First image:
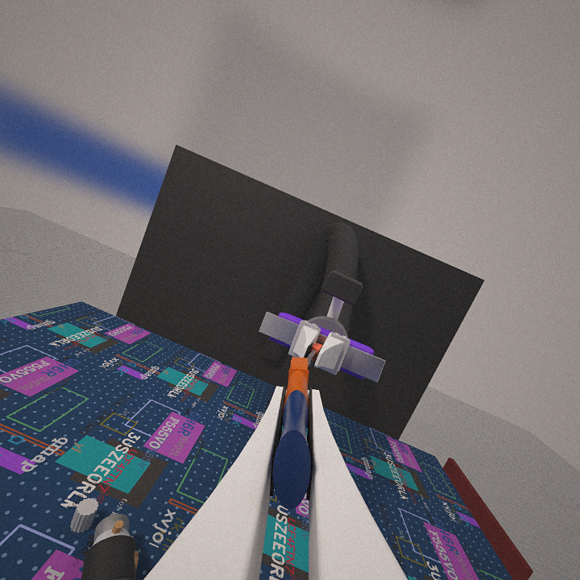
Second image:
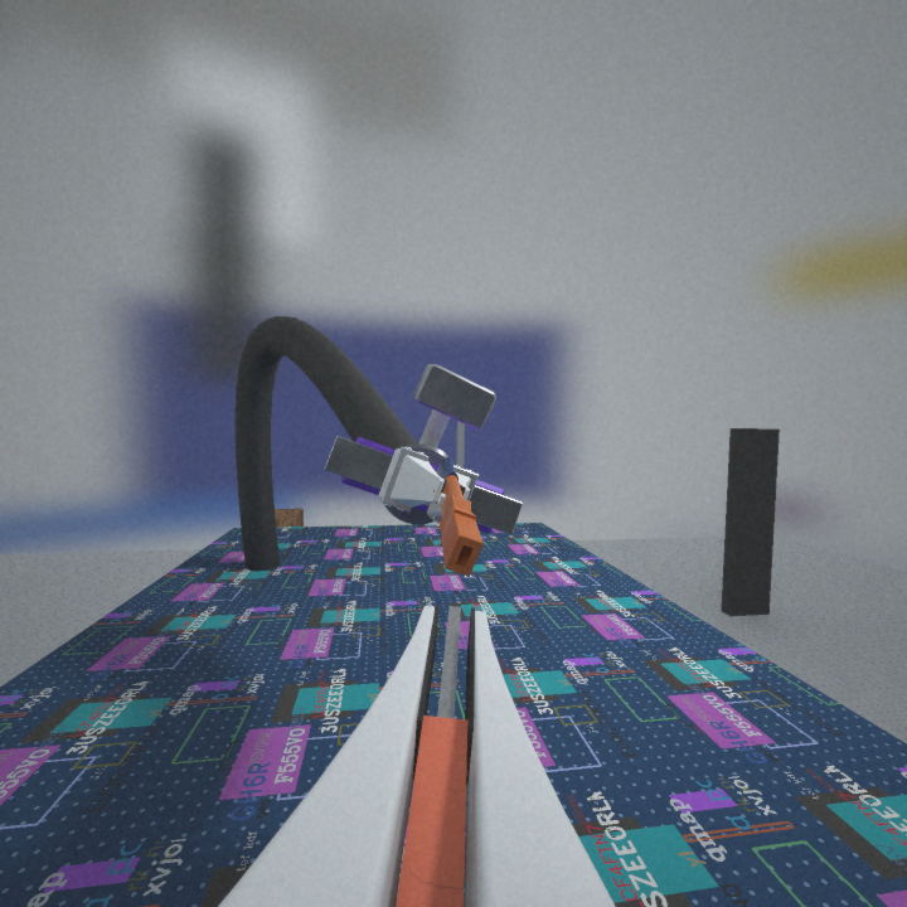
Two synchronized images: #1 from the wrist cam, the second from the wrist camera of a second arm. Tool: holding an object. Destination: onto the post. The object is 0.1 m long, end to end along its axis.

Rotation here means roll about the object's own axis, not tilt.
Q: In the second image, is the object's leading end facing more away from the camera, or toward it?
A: toward
